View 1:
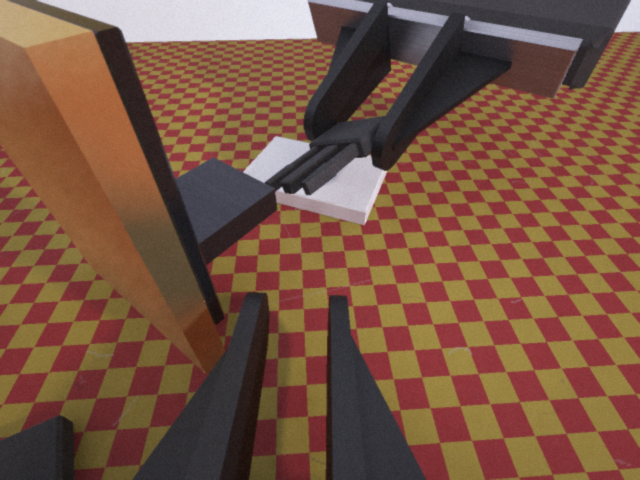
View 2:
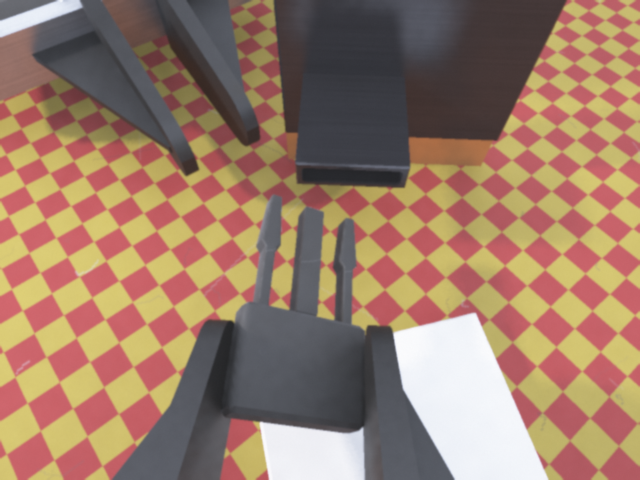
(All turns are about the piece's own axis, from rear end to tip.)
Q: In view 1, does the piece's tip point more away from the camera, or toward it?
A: Toward
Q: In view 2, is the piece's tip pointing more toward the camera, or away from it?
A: Away
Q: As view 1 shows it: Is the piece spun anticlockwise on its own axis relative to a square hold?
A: Yes
